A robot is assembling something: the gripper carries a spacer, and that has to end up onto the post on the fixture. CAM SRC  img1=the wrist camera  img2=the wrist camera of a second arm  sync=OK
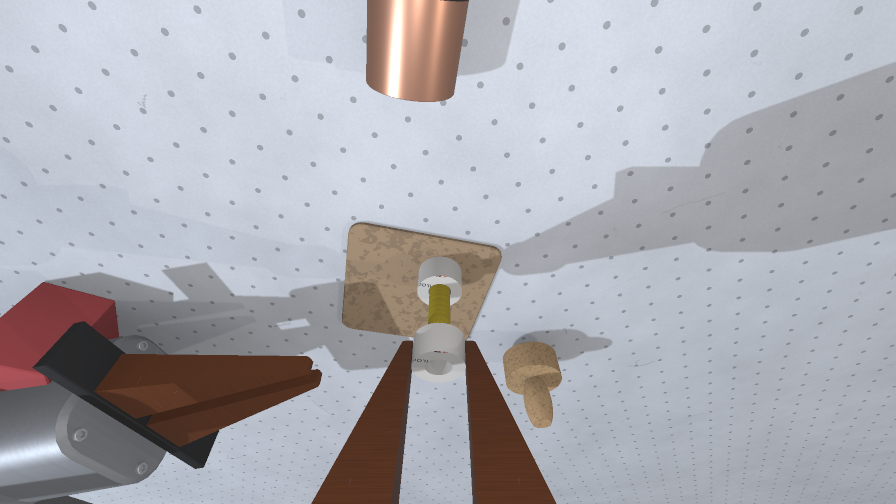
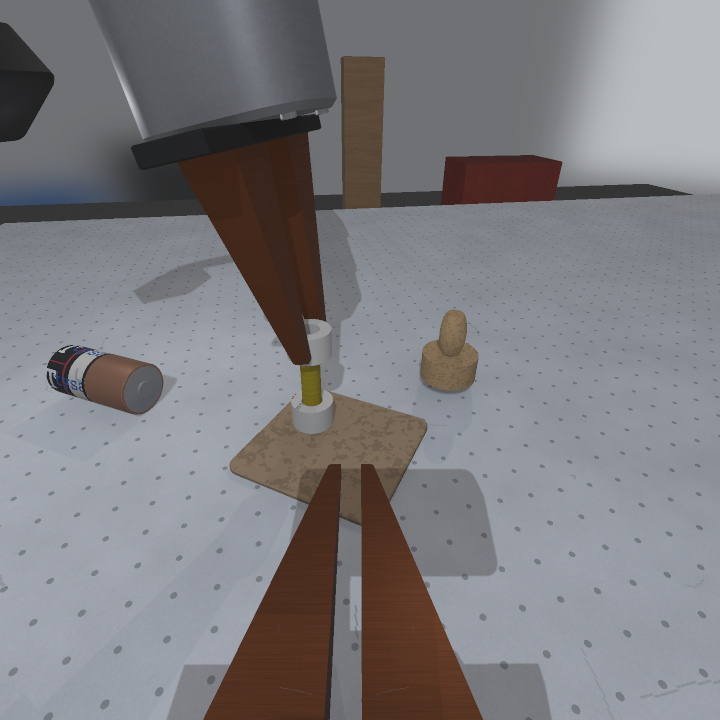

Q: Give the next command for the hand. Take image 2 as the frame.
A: It's lined up and straight, so guide it straight on.

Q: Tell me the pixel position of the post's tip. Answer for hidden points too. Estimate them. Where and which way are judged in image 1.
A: (439, 330)

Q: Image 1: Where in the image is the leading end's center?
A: (439, 338)

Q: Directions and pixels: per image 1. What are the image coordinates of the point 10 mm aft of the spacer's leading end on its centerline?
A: (438, 361)

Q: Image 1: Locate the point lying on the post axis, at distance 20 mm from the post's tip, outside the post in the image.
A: (438, 375)

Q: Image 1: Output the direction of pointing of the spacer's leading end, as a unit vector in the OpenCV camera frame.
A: [0.00, -0.64, 0.77]

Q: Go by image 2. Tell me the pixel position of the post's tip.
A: (309, 362)

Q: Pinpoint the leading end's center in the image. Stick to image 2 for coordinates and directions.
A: (309, 354)

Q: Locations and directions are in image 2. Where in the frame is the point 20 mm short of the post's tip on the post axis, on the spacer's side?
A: (307, 322)

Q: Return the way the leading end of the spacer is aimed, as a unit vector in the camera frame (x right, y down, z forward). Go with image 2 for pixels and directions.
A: [-0.01, 0.85, 0.52]

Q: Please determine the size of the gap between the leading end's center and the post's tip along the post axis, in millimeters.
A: 4 mm

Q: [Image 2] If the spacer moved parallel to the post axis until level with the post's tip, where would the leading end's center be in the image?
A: (310, 362)

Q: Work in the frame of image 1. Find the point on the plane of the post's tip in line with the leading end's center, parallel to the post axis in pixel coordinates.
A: (439, 330)
